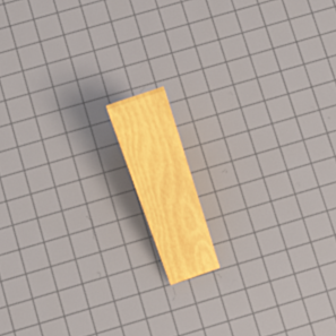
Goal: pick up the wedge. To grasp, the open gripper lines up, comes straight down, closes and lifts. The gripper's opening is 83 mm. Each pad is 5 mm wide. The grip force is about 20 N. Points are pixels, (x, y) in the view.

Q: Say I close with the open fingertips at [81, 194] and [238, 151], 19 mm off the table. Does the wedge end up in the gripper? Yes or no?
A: Yes
